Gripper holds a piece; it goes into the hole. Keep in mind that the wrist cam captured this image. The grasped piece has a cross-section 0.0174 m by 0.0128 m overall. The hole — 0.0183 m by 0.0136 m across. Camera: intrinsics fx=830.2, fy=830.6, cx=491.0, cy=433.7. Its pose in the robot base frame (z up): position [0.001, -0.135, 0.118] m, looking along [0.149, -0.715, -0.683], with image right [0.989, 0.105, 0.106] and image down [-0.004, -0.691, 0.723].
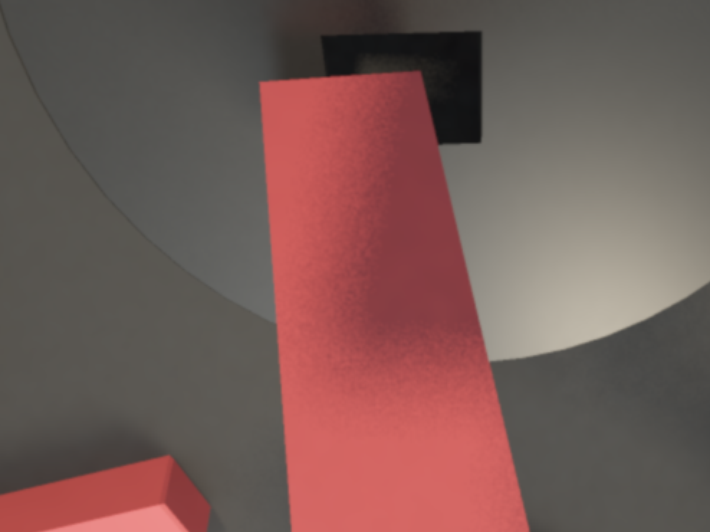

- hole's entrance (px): [405, 92]
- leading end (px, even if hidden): [346, 122]
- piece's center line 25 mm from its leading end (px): [370, 282]
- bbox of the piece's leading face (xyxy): [266, 73, 416, 168]
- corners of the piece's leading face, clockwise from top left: [266, 83], [413, 73], [416, 157], [283, 168]
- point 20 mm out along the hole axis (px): [412, 178]
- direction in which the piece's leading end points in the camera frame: [-0.19, -0.84, 0.52]
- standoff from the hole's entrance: 4.5 mm
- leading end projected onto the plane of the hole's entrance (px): [346, 104]
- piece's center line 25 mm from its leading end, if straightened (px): [342, 244]
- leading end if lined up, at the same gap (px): [407, 109]
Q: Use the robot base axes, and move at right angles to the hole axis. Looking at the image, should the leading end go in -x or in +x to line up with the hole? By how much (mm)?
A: +x, 7.0 mm
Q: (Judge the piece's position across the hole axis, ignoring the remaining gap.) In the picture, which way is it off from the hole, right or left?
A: left
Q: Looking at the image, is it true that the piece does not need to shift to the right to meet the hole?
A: No
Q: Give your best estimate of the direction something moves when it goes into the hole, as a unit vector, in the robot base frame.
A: [0.00, 0.00, -1.00]
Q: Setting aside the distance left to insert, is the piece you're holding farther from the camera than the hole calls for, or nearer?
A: Farther
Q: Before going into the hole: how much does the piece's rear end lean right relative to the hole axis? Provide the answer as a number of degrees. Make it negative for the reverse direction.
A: 6
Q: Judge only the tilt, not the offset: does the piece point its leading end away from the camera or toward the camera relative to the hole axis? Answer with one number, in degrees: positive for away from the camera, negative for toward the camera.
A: -11
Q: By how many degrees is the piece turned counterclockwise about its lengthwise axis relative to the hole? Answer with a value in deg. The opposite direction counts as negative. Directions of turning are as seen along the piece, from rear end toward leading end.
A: -1
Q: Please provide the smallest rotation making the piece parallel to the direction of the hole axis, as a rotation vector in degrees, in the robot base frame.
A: [-11, -6, 0]
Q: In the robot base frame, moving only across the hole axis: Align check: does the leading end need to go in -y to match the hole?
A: no
